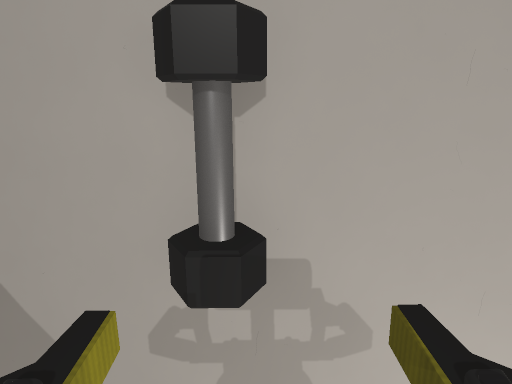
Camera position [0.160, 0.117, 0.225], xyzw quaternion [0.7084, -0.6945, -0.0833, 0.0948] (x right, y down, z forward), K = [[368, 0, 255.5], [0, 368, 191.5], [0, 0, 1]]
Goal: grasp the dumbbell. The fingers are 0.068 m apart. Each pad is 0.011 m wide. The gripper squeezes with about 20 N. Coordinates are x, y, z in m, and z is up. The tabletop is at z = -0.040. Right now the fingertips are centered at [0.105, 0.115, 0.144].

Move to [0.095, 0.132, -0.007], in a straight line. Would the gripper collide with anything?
No
